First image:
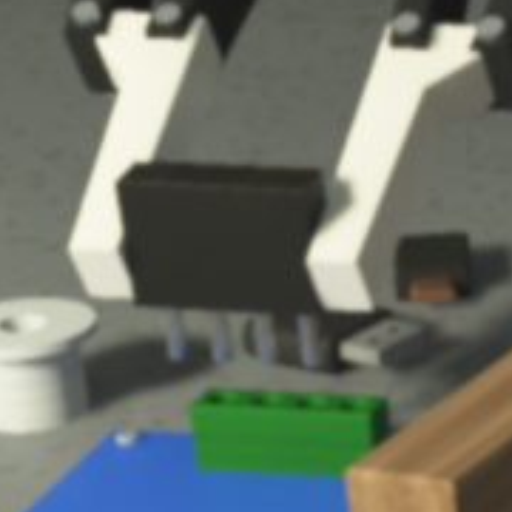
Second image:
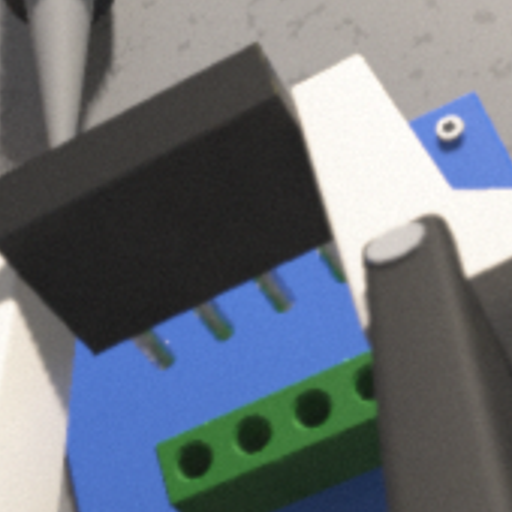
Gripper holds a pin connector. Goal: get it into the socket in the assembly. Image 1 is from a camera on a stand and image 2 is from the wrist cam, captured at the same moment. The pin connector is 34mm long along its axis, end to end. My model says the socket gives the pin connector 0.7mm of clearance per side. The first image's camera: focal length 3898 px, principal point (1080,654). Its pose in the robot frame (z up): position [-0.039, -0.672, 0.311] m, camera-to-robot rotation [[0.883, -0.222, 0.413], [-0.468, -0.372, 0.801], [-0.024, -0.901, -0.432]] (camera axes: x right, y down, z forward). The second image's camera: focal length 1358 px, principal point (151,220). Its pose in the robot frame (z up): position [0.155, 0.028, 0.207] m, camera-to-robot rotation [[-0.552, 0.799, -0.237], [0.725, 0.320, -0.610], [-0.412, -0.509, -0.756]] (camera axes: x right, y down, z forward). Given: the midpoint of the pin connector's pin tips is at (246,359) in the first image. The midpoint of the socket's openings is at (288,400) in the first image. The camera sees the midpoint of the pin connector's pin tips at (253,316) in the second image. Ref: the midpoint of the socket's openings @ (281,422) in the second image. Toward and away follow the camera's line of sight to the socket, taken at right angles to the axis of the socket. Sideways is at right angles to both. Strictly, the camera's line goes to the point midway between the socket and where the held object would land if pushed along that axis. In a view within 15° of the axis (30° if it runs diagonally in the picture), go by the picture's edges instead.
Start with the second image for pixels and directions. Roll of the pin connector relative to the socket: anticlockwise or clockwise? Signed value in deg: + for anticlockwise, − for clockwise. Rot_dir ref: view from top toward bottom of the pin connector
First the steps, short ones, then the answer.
Across its bottom, its midline runs from (154,363) to (355,267)
Matched to the socket, that would run from (154,362) to (356,268)
So it's rolled about 1° anticlockwise
=> +1
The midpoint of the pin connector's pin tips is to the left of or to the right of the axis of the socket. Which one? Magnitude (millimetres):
Right, 5.4 mm
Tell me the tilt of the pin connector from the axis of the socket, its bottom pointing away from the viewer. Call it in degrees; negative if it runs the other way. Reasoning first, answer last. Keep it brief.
If it were straight, the pin connector would be seen about 35° from end-on
It's seen about 40° from end-on
Its top leans 40 - 35 = 5° away from the viewer, so its bottom points toward the viewer
=> -5
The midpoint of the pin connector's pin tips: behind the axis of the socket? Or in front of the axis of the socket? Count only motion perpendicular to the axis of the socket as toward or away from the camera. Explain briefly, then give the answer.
The second image: bottom at (253,316), socket at (281,422)
The first image: bottom at (246,359), socket at (288,400)
Let g be the gap along the axis, d the offset away from the second image's camera, and s the offset to the right in the second image
s ≈ 5.4 mm
In the second image it looks 11.5 mm out along the axis: 0.51 g + 0.86 d - 0.03 s = 11.5
In the first image it looks 7.7 mm out along the axis: 0.93 g - 0.36 d + 0.04 s = 7.7
Solving: g = 10.8 mm, d = 7.1 mm
=> Behind
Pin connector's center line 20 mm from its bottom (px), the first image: (229,251)
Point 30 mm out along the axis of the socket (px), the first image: (268,235)
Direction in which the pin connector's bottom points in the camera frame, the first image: [0.03, 0.86, 0.51]
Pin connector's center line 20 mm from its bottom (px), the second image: (181,220)
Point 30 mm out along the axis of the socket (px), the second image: (184,308)
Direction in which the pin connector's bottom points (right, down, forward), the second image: [0.44, 0.57, 0.69]
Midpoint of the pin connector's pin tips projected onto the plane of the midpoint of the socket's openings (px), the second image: (284,355)
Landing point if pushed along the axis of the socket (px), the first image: (253,418)
